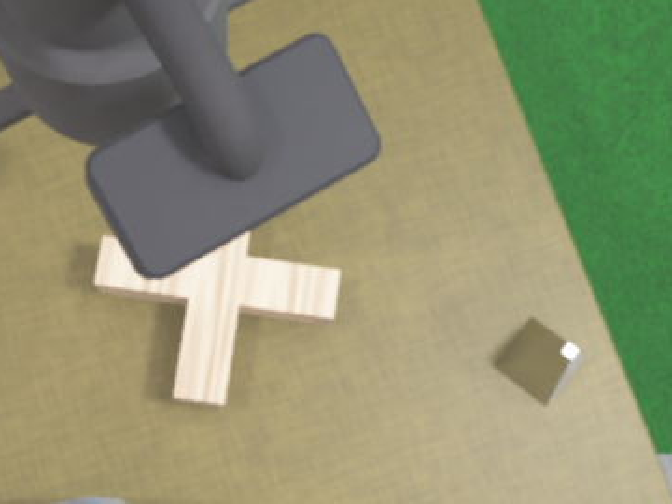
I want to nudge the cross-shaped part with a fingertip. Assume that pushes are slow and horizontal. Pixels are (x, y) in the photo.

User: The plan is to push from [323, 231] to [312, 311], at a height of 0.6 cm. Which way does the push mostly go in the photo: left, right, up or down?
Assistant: down

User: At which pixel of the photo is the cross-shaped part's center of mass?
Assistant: [217, 281]

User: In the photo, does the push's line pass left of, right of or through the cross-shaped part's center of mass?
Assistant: Right of it

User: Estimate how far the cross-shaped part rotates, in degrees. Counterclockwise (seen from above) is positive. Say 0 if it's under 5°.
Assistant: -24
